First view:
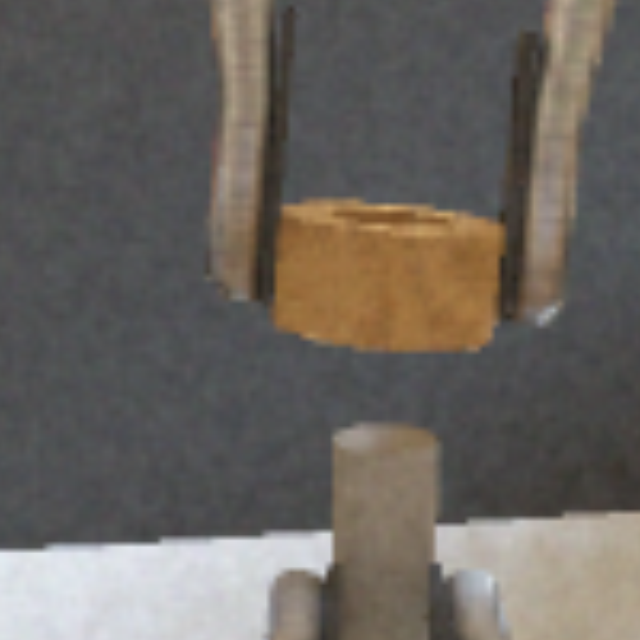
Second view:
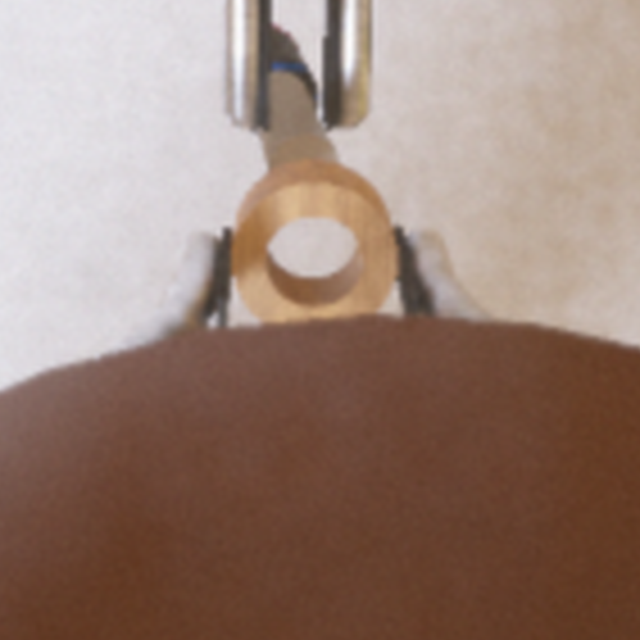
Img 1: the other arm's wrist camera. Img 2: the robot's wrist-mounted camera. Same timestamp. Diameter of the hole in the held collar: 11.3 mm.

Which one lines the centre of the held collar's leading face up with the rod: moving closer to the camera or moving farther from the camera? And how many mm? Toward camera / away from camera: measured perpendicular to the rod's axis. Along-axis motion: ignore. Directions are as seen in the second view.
5.8 mm closer

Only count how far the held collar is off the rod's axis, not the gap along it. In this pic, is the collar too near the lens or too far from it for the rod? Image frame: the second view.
Too far
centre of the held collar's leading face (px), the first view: [382, 330]
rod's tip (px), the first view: [384, 438]
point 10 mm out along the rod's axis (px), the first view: [385, 324]
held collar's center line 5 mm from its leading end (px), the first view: [387, 274]
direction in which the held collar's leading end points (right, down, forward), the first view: [-0.08, 0.98, 0.19]
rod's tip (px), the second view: [305, 169]
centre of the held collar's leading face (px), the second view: [312, 234]
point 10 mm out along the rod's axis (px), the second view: [313, 189]
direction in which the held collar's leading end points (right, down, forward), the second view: [-0.03, -0.23, 0.97]
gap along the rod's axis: 8.1 mm
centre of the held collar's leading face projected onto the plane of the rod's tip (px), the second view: [305, 216]
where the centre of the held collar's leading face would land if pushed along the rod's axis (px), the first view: [382, 420]

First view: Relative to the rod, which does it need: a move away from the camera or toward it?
toward

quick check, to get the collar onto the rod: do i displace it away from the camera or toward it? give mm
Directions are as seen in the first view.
toward the camera, 6.1 mm

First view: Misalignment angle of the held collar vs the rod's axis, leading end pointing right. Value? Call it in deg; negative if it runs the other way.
-5

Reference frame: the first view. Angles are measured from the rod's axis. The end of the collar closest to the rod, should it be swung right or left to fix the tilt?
It should be swung right.
